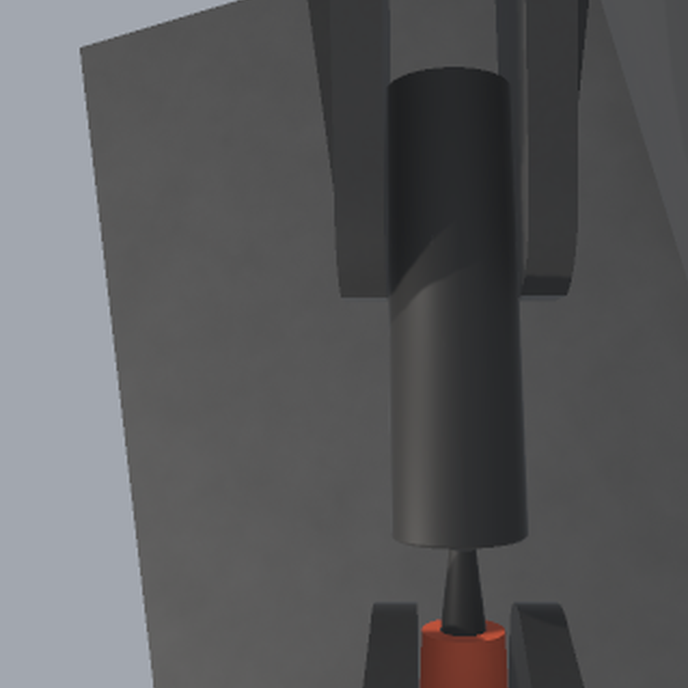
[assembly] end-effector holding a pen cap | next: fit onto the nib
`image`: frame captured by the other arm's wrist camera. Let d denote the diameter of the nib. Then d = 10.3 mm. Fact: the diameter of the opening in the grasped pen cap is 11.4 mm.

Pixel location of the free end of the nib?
(462, 548)
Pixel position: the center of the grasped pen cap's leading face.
(459, 537)
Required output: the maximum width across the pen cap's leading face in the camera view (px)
137
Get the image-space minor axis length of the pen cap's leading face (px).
23
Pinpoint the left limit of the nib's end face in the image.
(448, 548)
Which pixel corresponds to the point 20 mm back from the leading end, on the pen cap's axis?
(454, 328)
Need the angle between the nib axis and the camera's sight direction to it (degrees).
79
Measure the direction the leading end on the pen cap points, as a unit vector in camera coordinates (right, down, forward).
[0.02, 0.98, -0.18]
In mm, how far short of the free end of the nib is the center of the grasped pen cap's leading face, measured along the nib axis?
4 mm
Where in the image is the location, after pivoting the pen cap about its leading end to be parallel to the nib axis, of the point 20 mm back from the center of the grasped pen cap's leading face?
(457, 328)
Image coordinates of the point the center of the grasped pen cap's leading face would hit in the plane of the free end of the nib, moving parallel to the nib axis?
(460, 580)
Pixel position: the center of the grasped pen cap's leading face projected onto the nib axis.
(462, 512)
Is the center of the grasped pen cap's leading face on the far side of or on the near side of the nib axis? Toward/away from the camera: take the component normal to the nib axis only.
near side
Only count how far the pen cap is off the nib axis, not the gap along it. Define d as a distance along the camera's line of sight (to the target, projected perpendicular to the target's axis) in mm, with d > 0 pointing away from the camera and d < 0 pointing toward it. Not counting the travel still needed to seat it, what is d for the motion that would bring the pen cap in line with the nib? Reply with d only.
15
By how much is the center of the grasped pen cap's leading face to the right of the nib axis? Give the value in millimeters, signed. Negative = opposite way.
0
